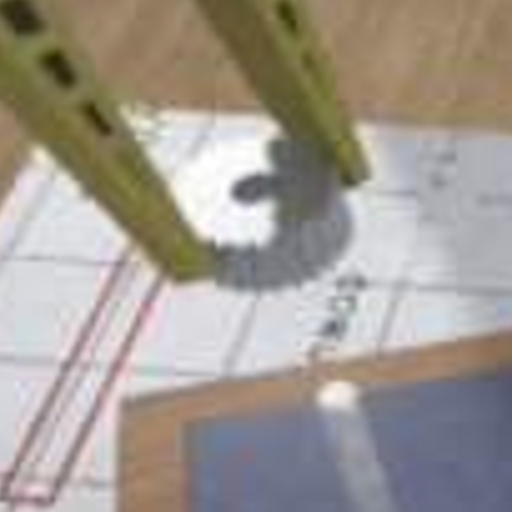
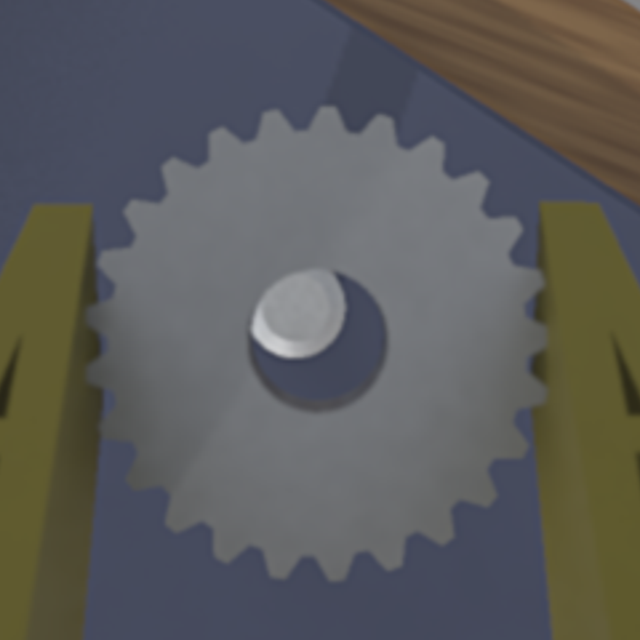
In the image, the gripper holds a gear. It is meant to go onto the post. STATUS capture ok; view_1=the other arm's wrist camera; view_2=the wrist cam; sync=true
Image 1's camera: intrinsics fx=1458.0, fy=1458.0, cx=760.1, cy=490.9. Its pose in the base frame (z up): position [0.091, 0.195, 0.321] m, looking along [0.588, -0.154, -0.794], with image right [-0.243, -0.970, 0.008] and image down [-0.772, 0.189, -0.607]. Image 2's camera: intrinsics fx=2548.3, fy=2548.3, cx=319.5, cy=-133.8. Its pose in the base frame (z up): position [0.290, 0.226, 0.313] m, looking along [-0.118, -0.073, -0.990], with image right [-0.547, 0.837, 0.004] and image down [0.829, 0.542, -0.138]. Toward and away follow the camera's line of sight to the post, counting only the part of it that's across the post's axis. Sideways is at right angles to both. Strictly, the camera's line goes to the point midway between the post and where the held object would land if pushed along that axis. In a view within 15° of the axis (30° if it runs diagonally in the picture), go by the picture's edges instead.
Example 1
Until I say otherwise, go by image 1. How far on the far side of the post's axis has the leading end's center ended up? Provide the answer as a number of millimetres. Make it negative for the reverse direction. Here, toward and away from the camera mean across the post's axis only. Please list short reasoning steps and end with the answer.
Leading end at (272, 238), post at (334, 393)
Gap along the axis ≈ 42.0 mm
Pushed straight on, it lands at (327, 397)
Its miss has a component of 1.7 px nearer to the camera
Scale that way ≈ 3.7 px/mm
Offset = 1.7 / 3.7 = 0.5 mm
So: -0.5

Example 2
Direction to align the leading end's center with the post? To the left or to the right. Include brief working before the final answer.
Leading end at (272, 238), post at (334, 393)
Gap along the axis ≈ 42.0 mm
Pushed straight on, it lands at (327, 397)
Its miss has a component of 8.7 px to the left
Scale that way ≈ 5.22 px/mm
Offset = 8.7 / 5.22 = 1.7 mm
So: Right
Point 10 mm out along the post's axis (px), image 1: (323, 358)
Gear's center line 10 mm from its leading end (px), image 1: (257, 194)
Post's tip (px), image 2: (295, 307)
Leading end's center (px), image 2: (317, 333)
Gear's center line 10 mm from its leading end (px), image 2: (317, 339)
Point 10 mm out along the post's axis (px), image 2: (294, 312)
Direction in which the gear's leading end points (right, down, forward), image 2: [0.00, 0.14, 0.99]
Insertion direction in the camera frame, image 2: [0.00, 0.14, 0.99]
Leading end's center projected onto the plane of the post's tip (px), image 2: (316, 311)

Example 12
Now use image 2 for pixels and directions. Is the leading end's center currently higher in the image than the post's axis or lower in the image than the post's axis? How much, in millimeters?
0.2 mm lower
